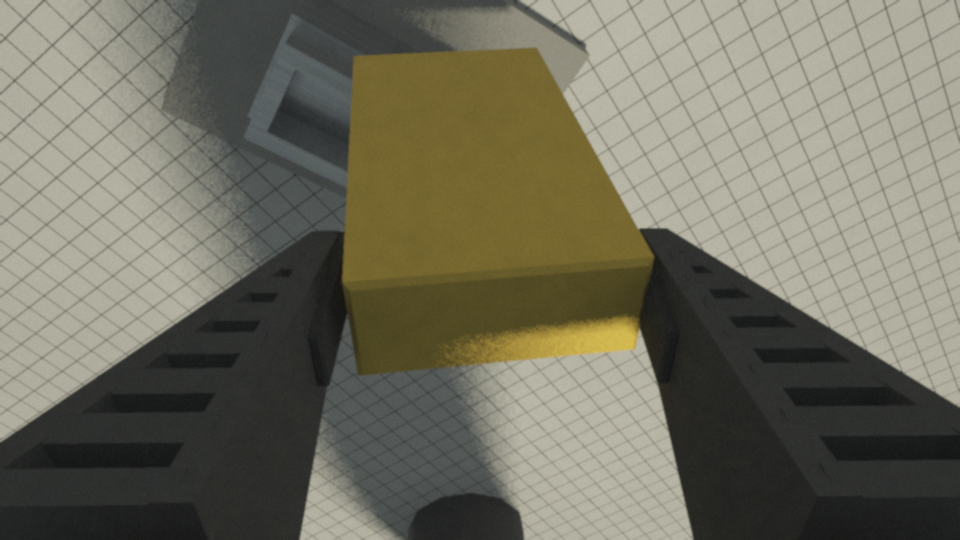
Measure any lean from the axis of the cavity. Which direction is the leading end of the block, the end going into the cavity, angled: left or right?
left
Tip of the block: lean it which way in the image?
Right
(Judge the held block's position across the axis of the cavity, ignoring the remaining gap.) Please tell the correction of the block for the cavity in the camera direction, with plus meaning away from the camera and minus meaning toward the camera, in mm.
+20.1 mm
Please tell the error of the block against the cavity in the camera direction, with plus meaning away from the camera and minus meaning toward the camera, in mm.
-20.1 mm
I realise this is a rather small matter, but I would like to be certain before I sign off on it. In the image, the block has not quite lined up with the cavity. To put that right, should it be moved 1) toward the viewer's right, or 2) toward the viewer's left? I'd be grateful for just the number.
2
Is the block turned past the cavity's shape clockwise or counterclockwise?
counterclockwise
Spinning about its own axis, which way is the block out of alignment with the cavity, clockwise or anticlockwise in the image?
It's out anticlockwise.
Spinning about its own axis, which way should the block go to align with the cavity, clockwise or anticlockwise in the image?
It should go clockwise.
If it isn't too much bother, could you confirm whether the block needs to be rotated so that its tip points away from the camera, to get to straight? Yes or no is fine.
Yes
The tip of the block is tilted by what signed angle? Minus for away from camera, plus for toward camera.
+2°
